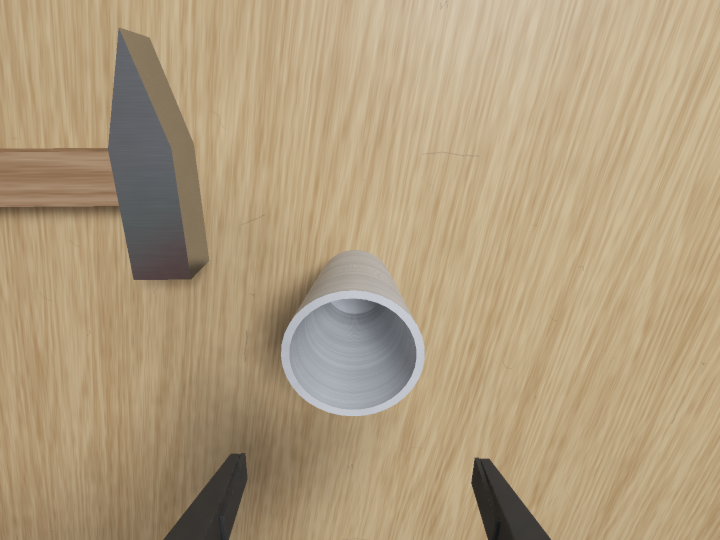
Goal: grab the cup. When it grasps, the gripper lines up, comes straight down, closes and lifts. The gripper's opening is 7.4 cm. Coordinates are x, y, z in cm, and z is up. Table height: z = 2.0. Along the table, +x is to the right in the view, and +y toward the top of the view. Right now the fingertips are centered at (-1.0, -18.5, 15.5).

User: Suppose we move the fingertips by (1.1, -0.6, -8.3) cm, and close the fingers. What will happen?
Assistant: A finger hits the cup on the way in.

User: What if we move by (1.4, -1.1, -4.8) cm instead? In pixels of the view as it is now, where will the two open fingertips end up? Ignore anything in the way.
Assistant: (307, 401) and (476, 405)

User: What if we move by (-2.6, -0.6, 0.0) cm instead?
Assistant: (169, 479) and (392, 483)

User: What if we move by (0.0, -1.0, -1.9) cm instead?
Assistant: (261, 449) and (458, 452)

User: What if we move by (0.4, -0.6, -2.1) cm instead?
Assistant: (271, 436) and (468, 440)

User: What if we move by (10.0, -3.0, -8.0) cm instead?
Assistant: (481, 394) and (623, 397)

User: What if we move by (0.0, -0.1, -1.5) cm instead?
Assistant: (256, 437) and (462, 441)
